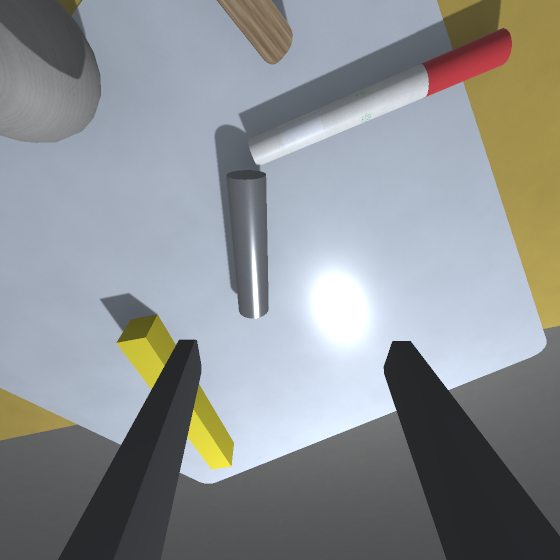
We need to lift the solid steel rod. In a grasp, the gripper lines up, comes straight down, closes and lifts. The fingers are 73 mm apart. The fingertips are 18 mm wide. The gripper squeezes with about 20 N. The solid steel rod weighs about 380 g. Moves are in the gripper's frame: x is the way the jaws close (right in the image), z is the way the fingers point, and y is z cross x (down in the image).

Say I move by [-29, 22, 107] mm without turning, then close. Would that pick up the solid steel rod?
Yes.

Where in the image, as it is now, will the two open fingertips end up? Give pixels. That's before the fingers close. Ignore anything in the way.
[194, 262] and [293, 264]

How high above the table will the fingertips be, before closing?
12 mm
